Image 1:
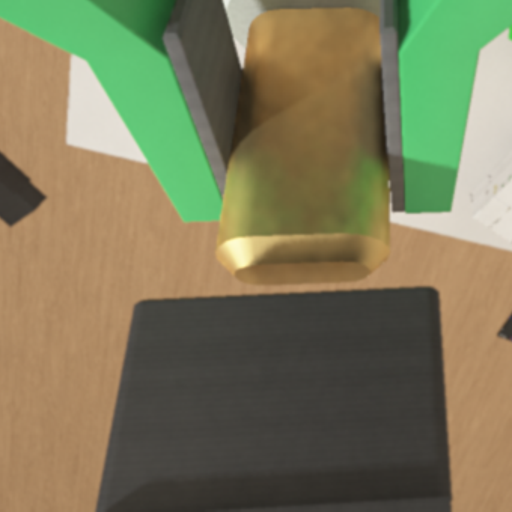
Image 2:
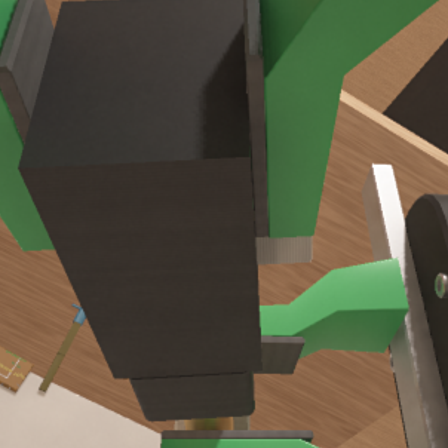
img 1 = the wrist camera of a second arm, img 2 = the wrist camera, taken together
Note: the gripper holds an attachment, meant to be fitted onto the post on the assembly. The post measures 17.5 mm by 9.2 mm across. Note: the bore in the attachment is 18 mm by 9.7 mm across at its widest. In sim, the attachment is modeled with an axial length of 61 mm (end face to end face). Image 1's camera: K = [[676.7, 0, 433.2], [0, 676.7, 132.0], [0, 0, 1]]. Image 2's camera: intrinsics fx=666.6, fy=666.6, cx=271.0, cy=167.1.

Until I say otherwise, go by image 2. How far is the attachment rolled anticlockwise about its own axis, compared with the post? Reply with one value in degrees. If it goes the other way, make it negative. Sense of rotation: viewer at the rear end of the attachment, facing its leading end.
0

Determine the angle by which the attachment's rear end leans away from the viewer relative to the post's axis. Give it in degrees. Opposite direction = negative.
0

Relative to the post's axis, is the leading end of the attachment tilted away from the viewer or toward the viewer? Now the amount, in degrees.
0 degrees

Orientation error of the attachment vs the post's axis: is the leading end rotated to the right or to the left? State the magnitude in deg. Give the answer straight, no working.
Right, 2 degrees
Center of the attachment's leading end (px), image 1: (301, 323)
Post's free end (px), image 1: (302, 273)
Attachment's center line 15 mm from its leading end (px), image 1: (292, 501)
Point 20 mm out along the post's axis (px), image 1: (287, 500)
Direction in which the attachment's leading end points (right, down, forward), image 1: [-0.06, -0.84, 0.54]
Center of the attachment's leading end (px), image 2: (201, 344)
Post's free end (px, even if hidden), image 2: (203, 356)
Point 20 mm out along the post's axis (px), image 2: (196, 297)
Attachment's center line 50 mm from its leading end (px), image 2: (160, 144)
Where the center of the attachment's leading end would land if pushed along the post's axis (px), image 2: (202, 357)
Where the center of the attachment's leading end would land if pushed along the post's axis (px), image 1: (305, 274)

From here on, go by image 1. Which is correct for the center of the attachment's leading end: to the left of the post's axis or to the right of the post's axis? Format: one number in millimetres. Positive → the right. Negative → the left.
0.2
